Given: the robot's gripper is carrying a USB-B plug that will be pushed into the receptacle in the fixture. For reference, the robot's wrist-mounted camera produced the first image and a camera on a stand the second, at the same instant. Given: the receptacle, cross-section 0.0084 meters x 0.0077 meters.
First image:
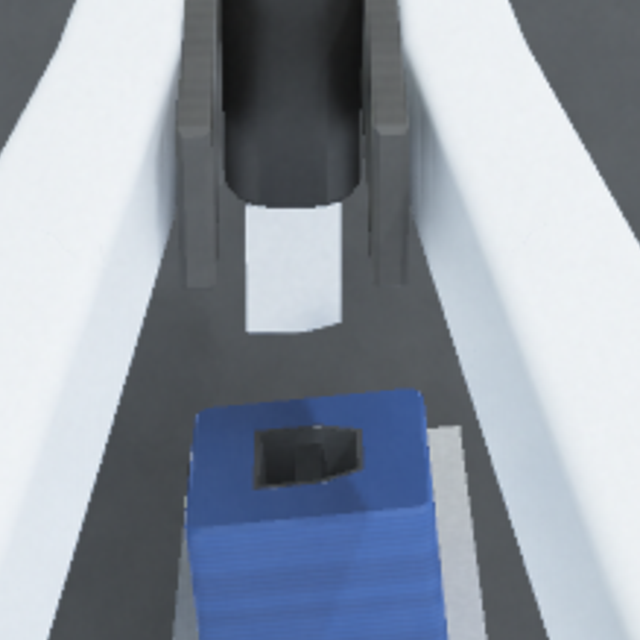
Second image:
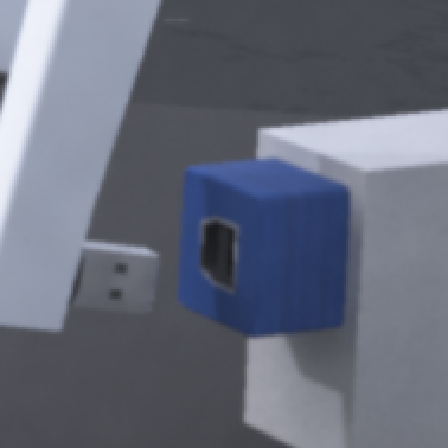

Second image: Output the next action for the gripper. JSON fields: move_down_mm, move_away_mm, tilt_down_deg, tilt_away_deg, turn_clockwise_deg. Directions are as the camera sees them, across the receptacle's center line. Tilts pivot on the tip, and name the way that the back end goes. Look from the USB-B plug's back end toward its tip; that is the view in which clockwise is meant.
{"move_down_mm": -2.3, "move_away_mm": -0.9, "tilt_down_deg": 12, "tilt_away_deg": -2, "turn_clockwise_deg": 0}
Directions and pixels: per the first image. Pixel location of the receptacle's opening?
(308, 454)
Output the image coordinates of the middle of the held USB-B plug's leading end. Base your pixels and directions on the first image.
(294, 303)
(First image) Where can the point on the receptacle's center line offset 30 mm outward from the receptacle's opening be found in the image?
(266, 97)
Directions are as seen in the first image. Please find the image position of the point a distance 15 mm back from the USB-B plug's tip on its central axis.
(292, 140)
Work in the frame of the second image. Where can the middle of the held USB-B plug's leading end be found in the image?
(143, 278)
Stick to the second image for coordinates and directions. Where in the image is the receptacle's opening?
(218, 252)
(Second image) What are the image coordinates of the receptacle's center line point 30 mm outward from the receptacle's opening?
(27, 274)
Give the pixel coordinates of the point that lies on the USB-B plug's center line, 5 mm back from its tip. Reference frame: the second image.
(110, 274)
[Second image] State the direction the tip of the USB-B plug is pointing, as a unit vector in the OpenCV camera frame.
[0.92, 0.13, 0.37]
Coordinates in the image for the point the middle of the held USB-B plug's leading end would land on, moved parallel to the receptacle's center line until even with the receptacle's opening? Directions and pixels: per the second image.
(217, 269)
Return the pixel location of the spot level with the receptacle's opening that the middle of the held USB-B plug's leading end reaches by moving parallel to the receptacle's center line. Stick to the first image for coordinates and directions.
(309, 439)
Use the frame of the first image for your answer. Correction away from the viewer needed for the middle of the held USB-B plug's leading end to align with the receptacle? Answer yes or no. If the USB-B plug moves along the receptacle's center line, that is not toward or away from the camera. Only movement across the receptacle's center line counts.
no
